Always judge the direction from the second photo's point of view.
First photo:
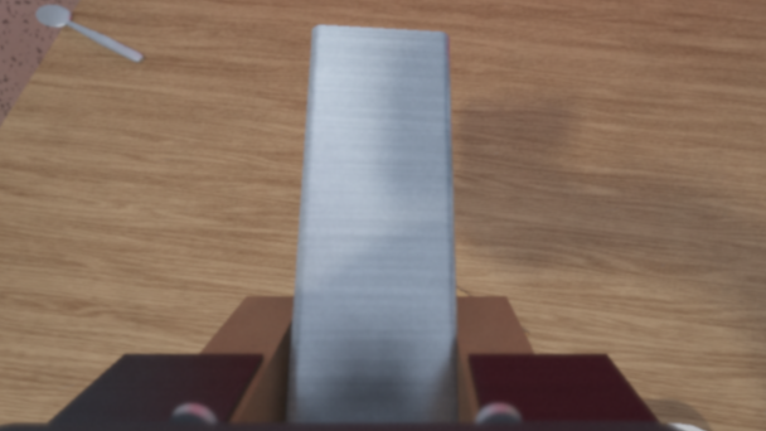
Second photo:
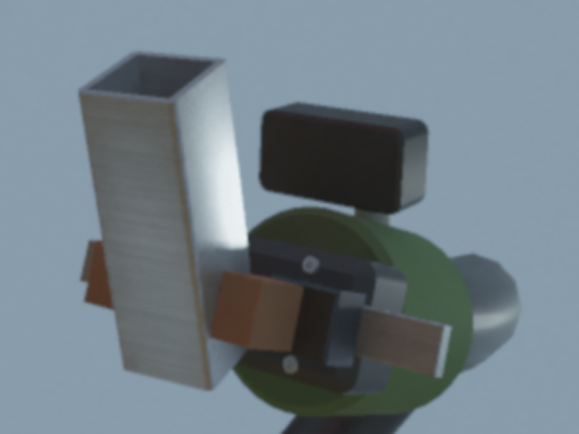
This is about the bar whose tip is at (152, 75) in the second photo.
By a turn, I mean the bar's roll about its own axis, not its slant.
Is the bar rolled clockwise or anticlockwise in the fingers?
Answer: Anticlockwise
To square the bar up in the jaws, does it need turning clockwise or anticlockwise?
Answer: Clockwise
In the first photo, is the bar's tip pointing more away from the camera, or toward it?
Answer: Away
